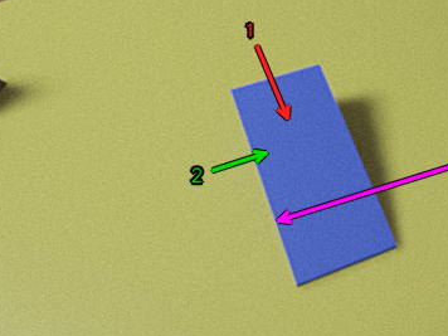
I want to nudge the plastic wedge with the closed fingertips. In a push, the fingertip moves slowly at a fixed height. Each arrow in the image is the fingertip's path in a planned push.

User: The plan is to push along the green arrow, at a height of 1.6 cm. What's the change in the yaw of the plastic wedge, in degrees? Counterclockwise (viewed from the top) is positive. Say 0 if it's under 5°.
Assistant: 0
